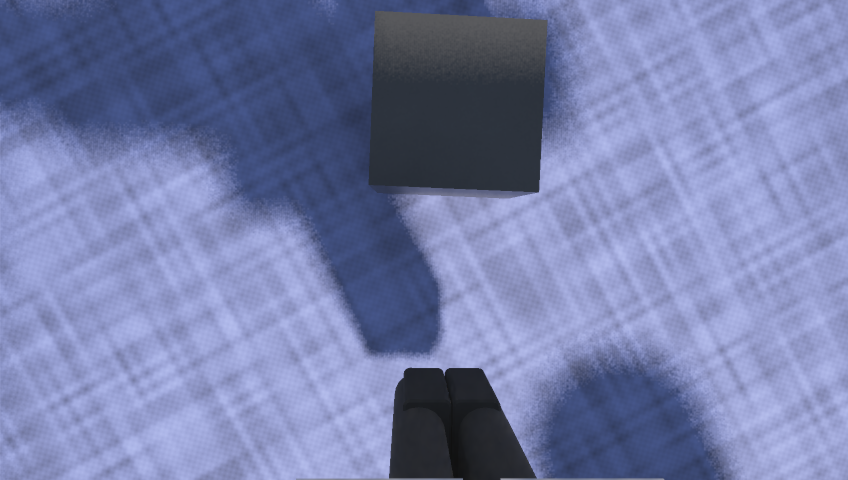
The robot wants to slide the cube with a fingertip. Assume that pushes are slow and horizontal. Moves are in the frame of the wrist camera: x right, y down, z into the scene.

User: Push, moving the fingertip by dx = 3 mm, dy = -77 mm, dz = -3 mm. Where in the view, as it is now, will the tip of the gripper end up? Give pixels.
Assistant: (455, 114)

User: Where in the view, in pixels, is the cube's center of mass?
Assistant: (451, 118)

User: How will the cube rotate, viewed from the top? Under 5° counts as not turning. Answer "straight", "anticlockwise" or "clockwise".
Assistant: straight

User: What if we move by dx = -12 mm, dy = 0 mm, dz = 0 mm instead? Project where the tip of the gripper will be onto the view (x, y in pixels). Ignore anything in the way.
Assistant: (394, 420)

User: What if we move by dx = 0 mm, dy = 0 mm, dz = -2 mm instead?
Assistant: (443, 423)
